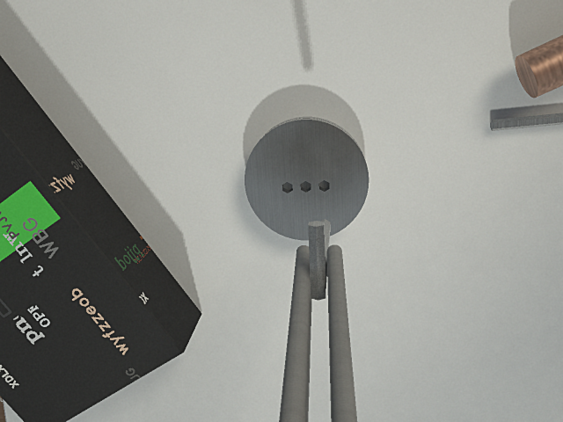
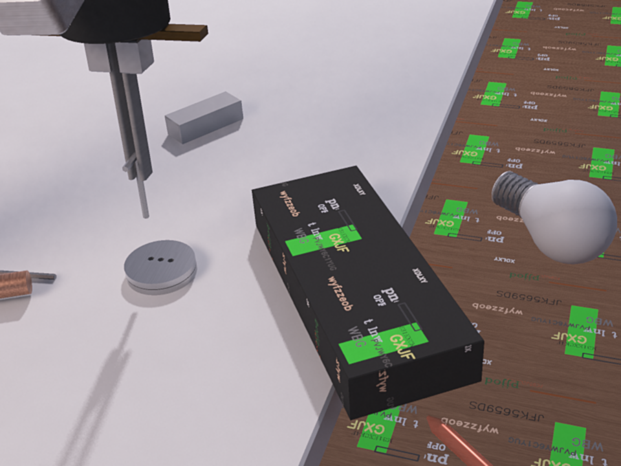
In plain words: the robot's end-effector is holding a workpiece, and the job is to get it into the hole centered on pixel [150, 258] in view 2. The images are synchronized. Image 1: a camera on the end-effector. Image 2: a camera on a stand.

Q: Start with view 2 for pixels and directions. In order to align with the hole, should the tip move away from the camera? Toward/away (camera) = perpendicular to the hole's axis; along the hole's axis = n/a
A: No

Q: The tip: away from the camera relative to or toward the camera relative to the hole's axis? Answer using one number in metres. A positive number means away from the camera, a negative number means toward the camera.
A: +0.0049

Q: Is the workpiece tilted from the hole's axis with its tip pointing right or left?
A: Left

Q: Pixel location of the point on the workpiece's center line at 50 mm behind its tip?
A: (135, 152)

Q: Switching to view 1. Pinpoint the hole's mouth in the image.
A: (324, 186)

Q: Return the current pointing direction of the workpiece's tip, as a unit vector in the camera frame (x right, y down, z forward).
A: [0.11, -0.30, 0.95]

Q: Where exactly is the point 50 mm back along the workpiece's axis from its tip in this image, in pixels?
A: (317, 291)

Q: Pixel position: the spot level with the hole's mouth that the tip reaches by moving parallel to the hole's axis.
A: (324, 200)

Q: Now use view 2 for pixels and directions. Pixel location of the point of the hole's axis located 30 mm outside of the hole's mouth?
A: (143, 223)

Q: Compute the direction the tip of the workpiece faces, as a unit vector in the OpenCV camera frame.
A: [0.03, 0.81, 0.59]

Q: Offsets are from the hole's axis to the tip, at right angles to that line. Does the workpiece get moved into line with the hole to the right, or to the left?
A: left

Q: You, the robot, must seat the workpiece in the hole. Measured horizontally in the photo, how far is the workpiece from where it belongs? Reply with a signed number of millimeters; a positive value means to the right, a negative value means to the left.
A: +2.8 mm

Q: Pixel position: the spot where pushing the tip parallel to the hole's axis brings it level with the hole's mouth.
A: (154, 253)

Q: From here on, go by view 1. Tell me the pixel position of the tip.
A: (324, 224)

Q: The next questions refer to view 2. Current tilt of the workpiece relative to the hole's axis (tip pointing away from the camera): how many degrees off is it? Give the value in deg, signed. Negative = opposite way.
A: +0.7

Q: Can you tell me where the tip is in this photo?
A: (146, 217)

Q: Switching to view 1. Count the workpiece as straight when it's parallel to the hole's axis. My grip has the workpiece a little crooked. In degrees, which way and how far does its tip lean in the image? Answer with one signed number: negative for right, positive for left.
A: -2.1°

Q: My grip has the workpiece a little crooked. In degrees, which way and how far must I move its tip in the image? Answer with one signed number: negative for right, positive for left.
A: 2.1°
